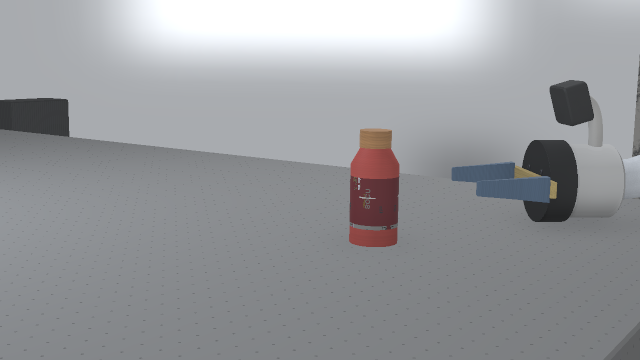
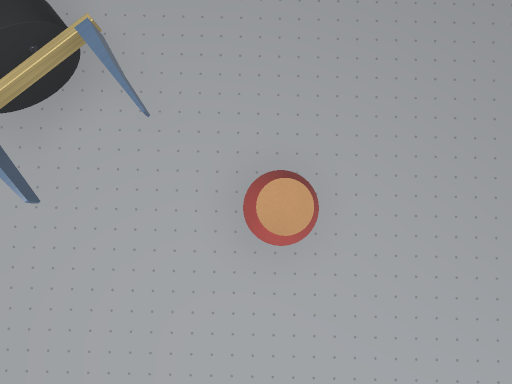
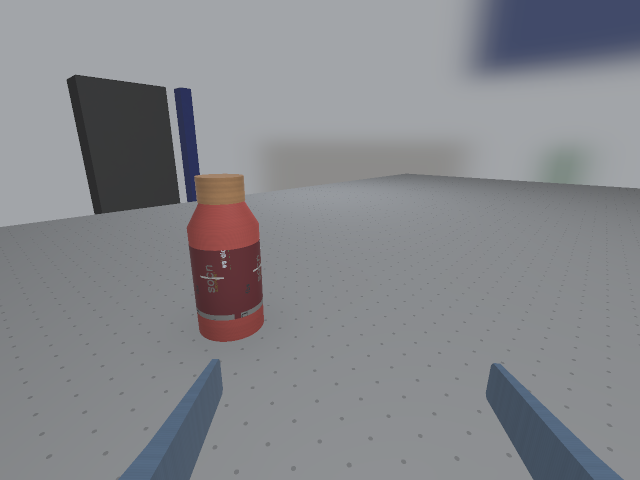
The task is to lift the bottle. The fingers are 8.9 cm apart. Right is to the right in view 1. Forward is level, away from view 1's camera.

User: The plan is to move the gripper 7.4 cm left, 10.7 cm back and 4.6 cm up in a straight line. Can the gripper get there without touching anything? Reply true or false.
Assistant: true
